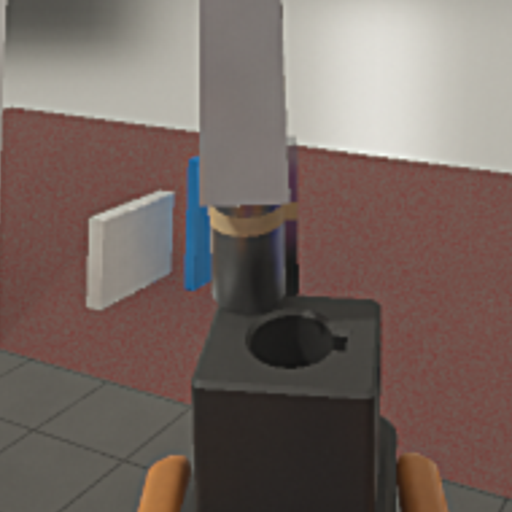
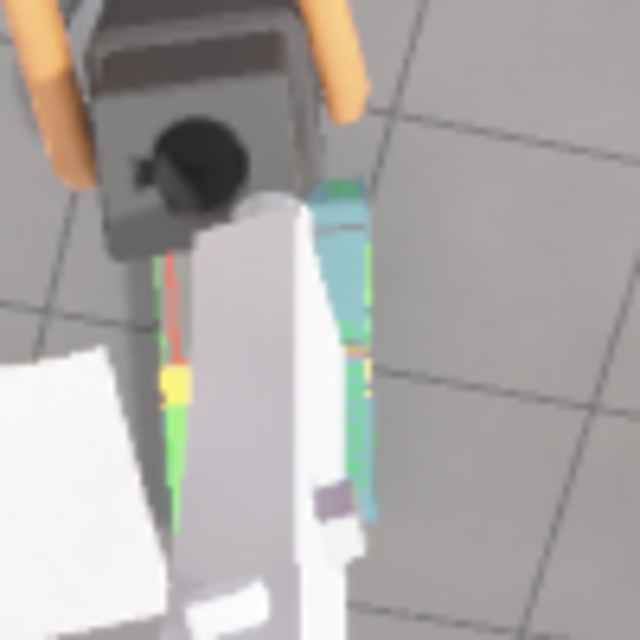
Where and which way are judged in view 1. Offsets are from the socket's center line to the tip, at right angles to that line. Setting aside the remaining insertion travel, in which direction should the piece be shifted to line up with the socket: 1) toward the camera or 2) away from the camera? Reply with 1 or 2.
1

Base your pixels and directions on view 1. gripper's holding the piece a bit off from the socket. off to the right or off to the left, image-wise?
to the left

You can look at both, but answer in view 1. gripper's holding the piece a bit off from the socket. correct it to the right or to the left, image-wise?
to the right

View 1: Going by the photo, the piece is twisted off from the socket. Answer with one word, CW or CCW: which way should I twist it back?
CW

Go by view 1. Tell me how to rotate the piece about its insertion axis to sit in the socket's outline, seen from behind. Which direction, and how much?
Clockwise, 9 degrees
